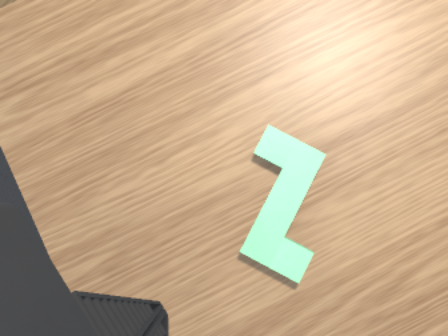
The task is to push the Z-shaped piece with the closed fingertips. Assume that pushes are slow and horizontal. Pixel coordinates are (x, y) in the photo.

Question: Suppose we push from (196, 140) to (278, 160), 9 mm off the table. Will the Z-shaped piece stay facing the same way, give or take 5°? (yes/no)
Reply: no
